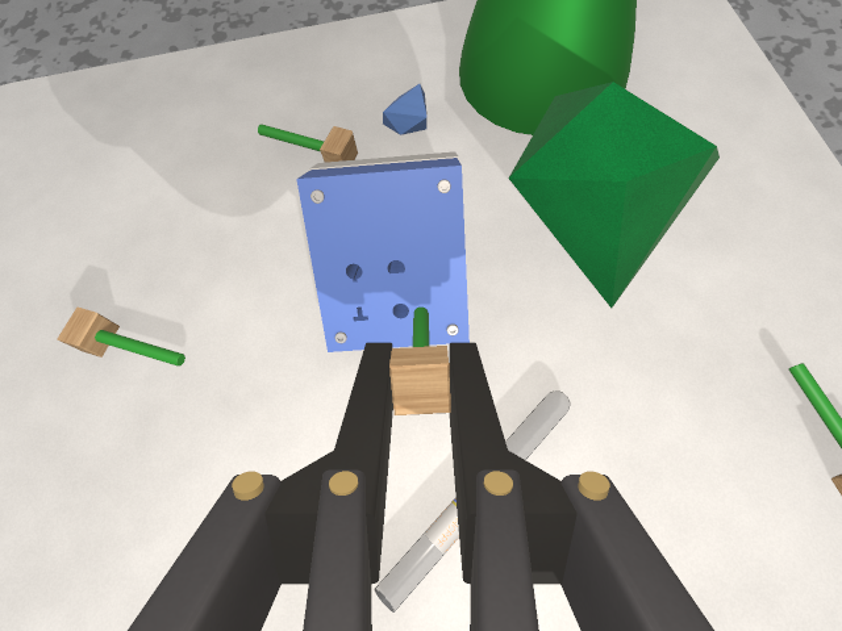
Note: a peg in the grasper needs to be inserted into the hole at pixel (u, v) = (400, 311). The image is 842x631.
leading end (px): (421, 313)
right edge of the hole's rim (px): (408, 311)
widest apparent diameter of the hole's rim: 16 px
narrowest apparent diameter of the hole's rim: 15 px
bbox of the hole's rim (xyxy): [392, 303, 408, 318]
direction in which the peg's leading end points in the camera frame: [0.00, -0.41, 0.91]
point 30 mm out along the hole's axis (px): (396, 354)
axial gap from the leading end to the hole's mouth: 7.1 mm
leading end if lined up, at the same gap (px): (399, 320)
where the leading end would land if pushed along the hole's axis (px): (421, 304)
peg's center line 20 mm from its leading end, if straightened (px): (421, 342)

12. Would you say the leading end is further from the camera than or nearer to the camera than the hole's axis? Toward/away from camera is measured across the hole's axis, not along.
nearer

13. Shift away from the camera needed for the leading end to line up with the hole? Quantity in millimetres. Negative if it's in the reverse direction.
2.7

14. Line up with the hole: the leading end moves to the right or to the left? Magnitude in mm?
6.6 mm left

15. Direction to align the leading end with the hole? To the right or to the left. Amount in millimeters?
6.6 mm left
